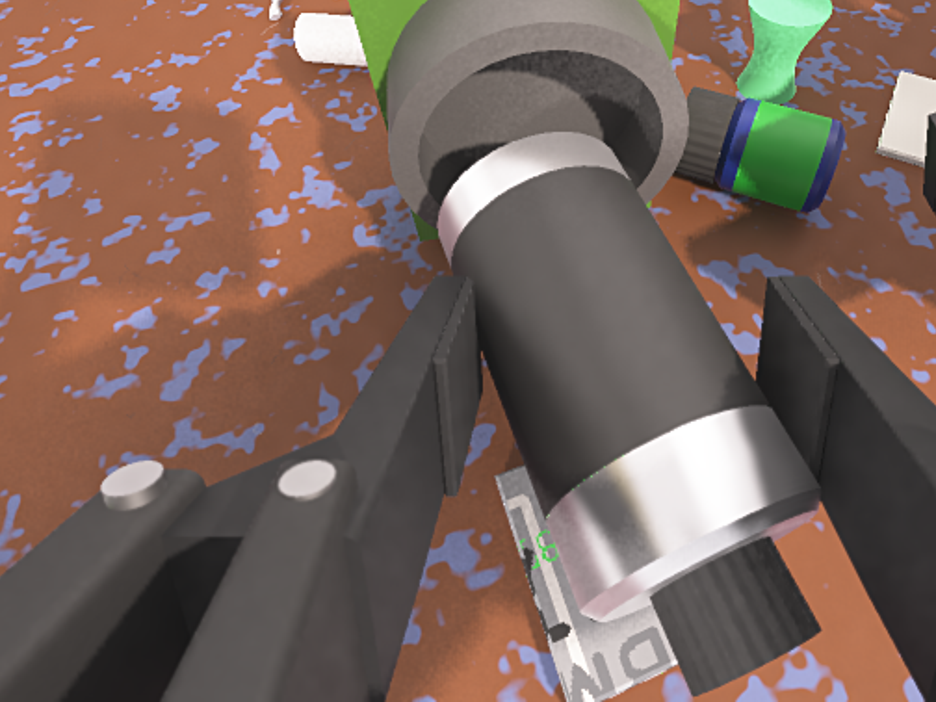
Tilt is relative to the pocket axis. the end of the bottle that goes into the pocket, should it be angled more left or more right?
right
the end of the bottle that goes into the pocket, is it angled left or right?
left
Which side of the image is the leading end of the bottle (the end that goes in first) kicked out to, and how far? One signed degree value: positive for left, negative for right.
11°
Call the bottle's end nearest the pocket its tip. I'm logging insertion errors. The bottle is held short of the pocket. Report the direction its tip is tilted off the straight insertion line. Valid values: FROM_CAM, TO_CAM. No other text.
TO_CAM
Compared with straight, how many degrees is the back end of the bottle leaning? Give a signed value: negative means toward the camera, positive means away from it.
+4°
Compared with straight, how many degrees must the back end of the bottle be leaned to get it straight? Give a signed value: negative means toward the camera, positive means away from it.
-4°
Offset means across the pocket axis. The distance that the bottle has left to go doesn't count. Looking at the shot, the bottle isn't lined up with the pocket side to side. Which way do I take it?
Right
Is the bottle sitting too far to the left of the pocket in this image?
Yes
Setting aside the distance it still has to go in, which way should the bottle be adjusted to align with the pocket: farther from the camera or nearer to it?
Nearer
